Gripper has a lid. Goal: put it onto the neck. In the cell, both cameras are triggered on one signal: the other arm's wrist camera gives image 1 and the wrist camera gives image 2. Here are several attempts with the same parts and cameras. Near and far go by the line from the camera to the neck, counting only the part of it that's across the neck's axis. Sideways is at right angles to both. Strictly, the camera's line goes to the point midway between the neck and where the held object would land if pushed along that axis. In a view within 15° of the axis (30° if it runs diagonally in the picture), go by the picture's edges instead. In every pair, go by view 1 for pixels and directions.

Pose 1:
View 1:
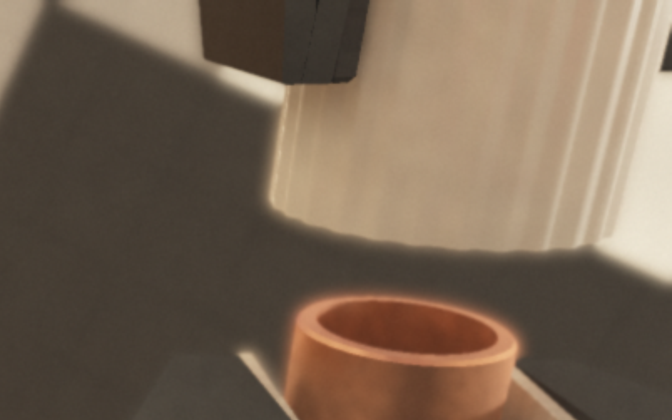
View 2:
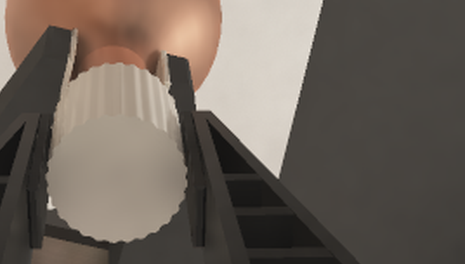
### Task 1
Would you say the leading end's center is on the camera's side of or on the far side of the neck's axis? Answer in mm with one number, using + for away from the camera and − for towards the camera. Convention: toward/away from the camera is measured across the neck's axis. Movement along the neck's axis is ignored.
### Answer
+0.5
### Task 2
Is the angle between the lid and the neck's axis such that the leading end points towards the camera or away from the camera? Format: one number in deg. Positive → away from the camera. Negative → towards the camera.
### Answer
-1
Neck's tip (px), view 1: (405, 325)

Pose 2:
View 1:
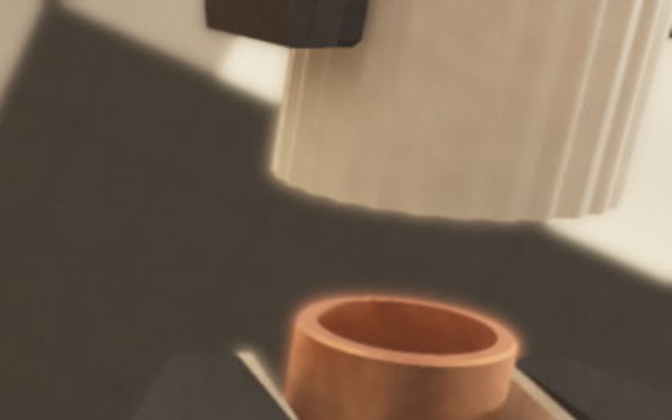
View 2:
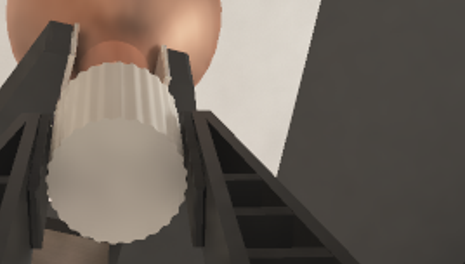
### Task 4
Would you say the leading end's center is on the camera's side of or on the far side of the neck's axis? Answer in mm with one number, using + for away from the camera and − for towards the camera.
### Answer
+0.4
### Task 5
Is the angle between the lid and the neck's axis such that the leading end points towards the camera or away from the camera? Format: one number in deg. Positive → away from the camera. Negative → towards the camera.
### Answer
0
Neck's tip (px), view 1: (405, 325)
